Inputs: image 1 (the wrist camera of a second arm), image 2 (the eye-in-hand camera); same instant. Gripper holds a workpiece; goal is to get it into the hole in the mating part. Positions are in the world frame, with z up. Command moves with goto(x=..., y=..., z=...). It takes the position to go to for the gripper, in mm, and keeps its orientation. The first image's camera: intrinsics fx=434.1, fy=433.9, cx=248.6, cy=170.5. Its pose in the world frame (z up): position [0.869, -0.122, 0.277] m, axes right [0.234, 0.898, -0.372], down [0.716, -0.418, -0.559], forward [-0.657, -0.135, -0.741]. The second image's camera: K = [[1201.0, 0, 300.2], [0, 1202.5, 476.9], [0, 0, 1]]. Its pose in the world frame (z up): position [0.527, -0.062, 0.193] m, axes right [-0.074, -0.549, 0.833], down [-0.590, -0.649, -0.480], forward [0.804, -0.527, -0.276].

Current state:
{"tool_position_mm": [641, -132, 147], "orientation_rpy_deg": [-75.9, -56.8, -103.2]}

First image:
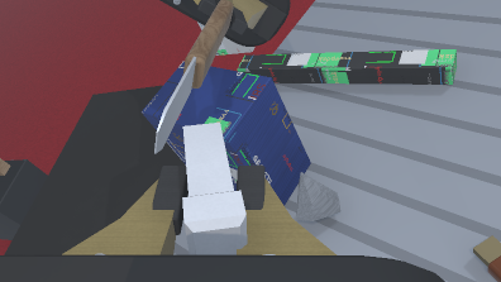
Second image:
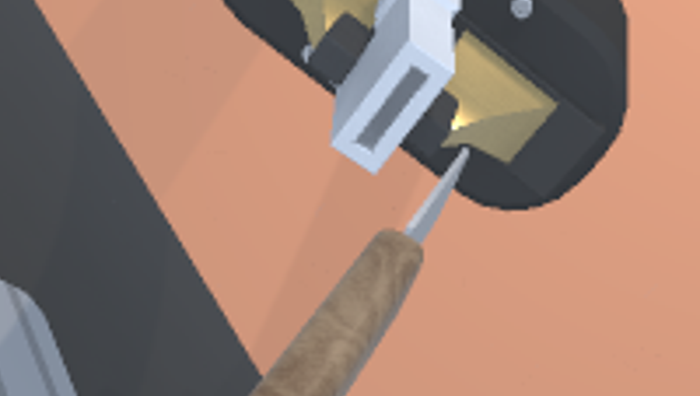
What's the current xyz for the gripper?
[641, -132, 147]
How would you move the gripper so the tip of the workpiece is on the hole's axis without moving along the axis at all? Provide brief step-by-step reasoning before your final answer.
Now at [641, -132, 147]
Move by [1, 15, -7]
x: 641 + 1 = 642
y: -132 + 15 = -117
z: 147 - 7 = 140
Answer: goto(x=642, y=-117, z=140)
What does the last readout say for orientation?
[-75.9, -56.8, -103.2]
